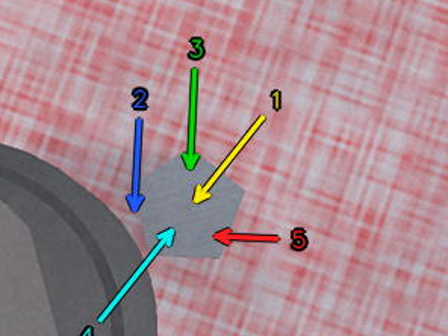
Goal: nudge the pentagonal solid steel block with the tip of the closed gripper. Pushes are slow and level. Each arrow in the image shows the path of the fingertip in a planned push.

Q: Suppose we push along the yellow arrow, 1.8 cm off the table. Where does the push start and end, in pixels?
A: From [262, 117] to [196, 200]

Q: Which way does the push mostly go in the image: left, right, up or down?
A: down

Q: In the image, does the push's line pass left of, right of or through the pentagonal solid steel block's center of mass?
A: Through it

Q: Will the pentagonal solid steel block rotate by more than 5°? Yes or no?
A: No
